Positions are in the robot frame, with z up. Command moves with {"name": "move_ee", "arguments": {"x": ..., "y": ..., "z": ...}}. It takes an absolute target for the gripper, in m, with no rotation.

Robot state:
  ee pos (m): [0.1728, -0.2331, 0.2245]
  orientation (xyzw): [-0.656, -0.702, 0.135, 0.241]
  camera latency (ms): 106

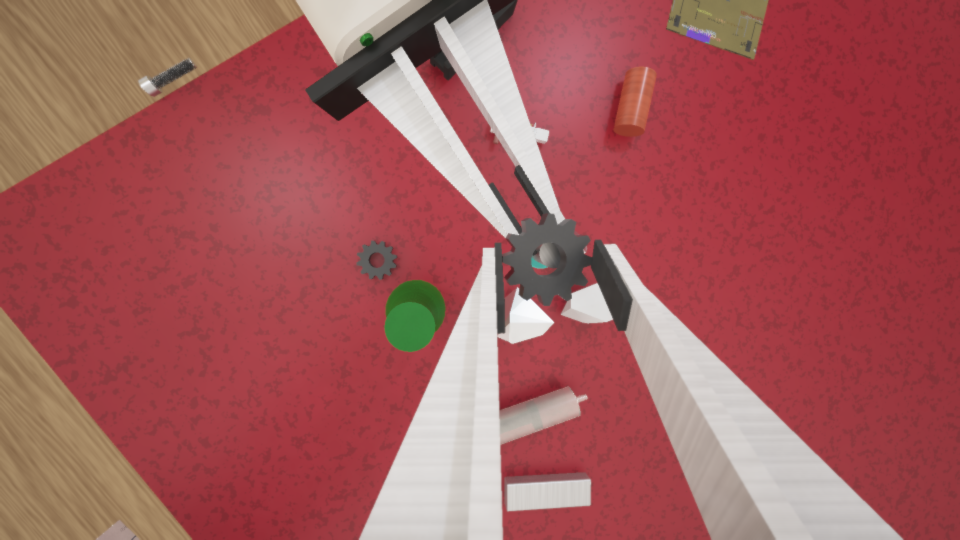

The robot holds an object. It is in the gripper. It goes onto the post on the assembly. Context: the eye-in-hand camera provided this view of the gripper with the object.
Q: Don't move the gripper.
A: {"name": "move_ee", "arguments": {"x": 0.1728, "y": -0.2331, "z": 0.2245}}
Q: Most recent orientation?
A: [-0.656, -0.702, 0.135, 0.241]
